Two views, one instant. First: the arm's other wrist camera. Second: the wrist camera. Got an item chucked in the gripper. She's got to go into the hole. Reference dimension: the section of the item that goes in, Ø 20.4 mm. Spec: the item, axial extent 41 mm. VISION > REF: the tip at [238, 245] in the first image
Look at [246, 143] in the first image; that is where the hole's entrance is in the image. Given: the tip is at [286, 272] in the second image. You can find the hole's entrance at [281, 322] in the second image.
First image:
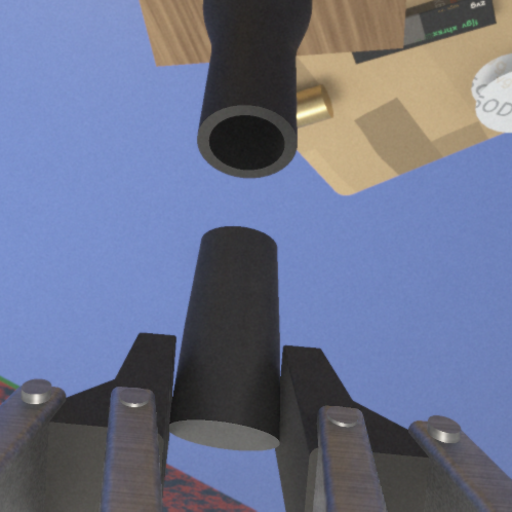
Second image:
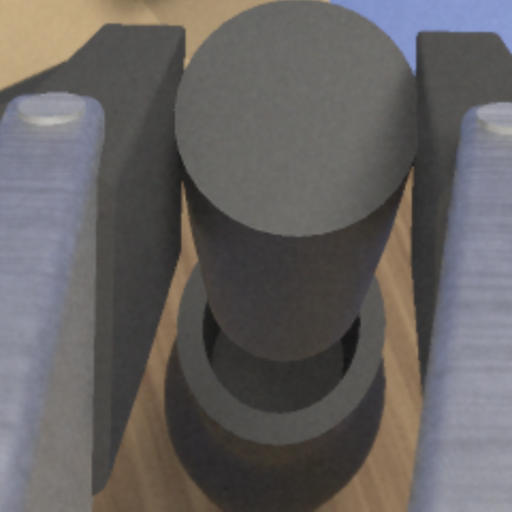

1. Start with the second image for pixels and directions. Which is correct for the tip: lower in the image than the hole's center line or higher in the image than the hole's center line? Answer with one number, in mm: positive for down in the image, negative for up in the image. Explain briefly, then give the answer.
Tip at [286, 272], hole at [281, 322]
Gap along the axis ≈ 34.7 mm
Pushed straight in, it lands at [281, 320]
Its miss has a component of 2.0 px up in the image
Scale that way ≈ 8.31 px/mm
Offset = 2.0 / 8.31 = 0.2 mm
So: -0.2
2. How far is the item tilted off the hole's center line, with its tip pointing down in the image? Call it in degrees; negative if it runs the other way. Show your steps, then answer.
Tip at [286, 272]
30 mm back along its center line: [295, 160]
If it were straight, that would be at [292, 211]
The difference has a component of 52.1 px up in the image
At about 11.34 px/mm, that's 52.1 / 11.34 = 4.6 mm
Its rear end leans asin(4.6 / 30) = 9° that way, so its tip points down in the image
So: +9
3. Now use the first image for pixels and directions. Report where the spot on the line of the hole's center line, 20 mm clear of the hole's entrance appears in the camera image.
[242, 197]
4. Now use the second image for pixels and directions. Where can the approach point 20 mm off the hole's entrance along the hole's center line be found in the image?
[284, 297]
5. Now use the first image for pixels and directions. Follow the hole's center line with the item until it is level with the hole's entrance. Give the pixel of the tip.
[246, 144]
